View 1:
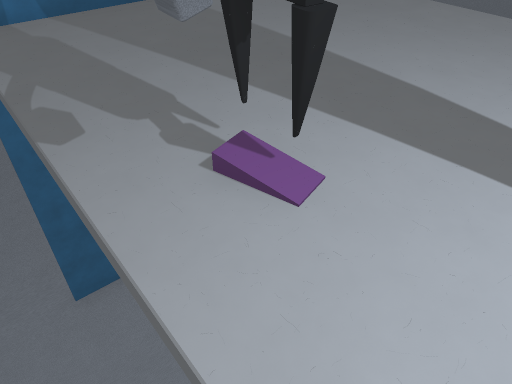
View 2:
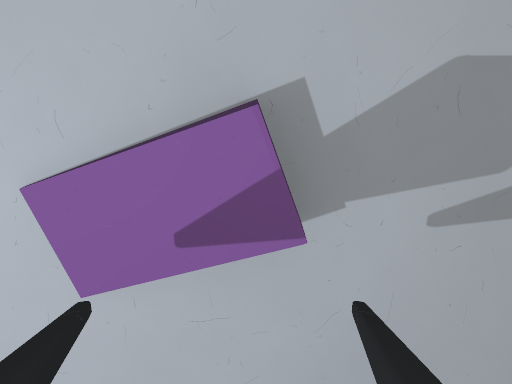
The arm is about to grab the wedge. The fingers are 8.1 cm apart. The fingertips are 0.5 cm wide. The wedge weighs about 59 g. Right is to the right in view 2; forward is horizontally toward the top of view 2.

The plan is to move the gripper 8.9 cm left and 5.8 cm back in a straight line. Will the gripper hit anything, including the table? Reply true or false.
false
